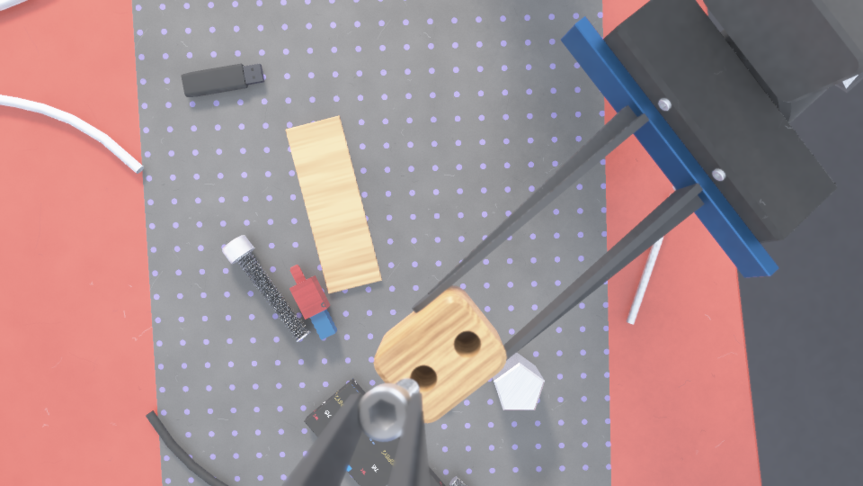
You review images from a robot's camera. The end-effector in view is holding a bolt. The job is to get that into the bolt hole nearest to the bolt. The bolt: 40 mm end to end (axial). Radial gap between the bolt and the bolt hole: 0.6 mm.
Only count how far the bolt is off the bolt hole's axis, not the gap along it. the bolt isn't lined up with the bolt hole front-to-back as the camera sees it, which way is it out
forward, toward the camera

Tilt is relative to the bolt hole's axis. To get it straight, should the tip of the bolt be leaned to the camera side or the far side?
Lean it 9° to the camera side.

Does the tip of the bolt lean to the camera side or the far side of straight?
It leans to the far side, by 9°.

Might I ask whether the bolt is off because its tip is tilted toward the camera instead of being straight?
No

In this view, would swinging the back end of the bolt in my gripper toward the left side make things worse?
Yes

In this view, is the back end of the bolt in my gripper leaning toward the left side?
Yes

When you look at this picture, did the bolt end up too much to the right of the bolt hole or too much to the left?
left

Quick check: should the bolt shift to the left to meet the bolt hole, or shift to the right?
It should shift to the right.
